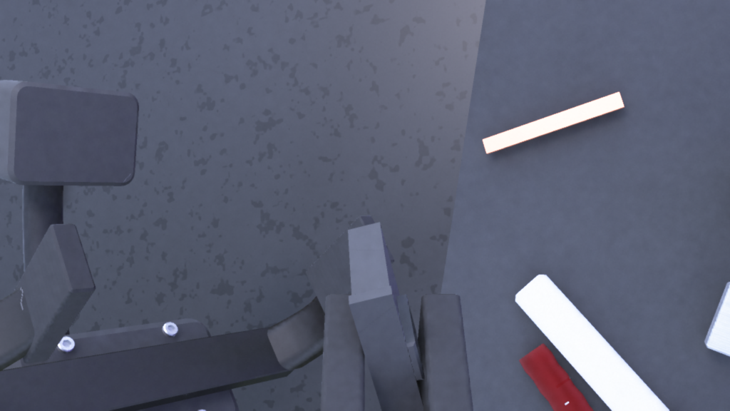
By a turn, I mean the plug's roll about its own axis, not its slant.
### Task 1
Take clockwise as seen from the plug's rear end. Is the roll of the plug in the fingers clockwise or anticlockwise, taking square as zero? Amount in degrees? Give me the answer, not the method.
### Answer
anticlockwise, 14 degrees
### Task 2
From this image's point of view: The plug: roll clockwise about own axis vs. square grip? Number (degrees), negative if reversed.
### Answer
-14
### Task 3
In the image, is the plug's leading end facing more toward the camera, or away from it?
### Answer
away
